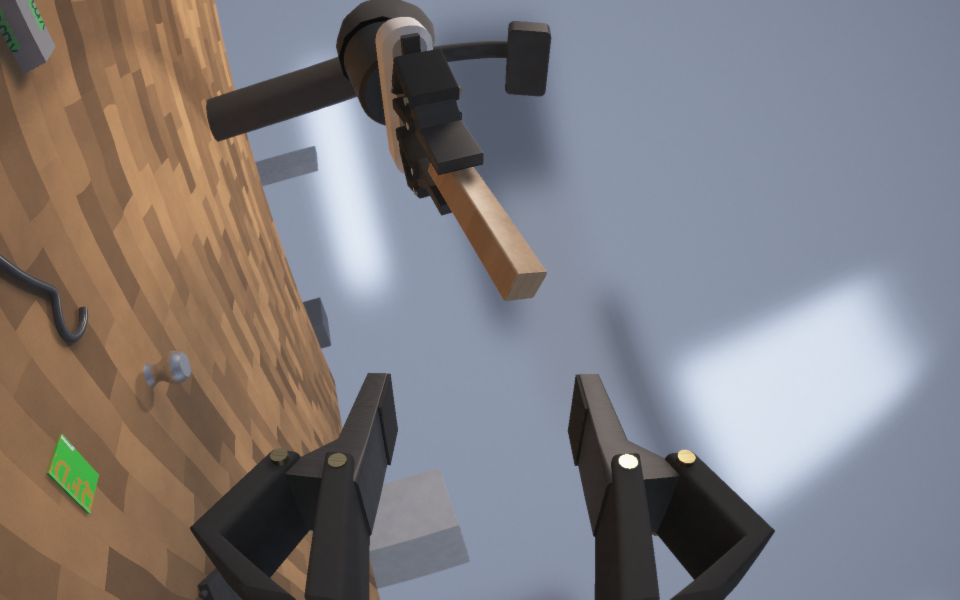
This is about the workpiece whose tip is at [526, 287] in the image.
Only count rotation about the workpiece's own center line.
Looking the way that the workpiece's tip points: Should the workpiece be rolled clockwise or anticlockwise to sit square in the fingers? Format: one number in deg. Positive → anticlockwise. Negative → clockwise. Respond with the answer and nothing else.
-20
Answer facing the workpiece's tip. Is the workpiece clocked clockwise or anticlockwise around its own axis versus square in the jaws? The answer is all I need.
clockwise
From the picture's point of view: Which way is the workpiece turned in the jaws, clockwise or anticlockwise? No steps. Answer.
clockwise
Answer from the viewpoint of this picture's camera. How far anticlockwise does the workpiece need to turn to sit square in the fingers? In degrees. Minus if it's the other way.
20
